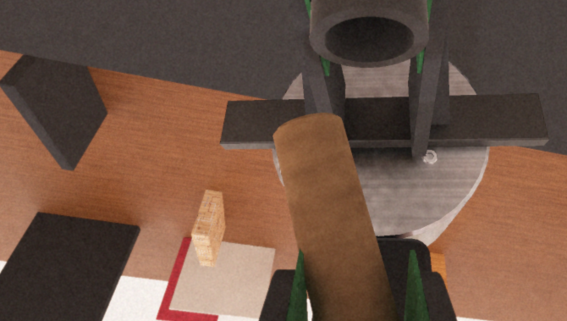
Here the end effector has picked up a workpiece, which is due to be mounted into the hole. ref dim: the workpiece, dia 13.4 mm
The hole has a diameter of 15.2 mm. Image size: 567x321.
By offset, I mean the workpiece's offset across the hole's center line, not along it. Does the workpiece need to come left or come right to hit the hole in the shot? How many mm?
Right, 11 mm
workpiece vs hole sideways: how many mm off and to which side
11 mm, left
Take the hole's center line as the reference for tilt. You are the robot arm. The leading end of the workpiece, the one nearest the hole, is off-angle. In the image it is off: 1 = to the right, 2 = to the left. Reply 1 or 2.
2
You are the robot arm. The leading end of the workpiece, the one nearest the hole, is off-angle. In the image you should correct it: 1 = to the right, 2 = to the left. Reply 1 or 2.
1
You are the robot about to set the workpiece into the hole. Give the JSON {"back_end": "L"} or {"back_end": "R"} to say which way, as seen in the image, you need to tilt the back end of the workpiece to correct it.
{"back_end": "L"}
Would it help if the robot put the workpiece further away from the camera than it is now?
No
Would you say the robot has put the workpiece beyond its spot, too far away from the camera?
Yes
